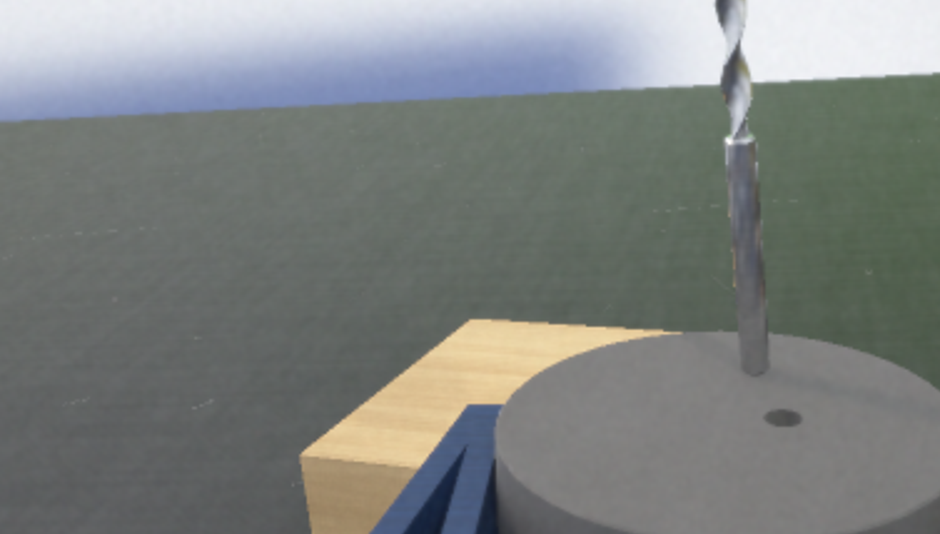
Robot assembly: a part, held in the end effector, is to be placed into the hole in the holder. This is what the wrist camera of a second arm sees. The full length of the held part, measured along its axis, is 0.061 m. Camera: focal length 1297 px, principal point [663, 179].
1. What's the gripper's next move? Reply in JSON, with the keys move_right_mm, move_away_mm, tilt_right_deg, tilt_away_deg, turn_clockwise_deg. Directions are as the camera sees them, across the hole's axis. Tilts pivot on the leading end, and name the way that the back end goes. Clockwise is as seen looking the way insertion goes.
{"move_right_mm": 3.1, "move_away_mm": -11.6, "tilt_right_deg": 4, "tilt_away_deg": 4, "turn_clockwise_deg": 0}
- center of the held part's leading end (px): [755, 369]
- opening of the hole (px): [783, 418]
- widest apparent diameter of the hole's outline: 40 px
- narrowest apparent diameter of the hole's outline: 17 px
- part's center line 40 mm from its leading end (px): [732, 22]
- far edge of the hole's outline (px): [783, 409]
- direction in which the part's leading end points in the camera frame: [0.08, 0.94, 0.32]
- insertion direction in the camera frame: [0.00, 0.96, 0.26]
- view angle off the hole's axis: 64.5 deg
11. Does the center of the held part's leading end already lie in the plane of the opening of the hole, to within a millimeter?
yes
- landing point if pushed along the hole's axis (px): [755, 372]
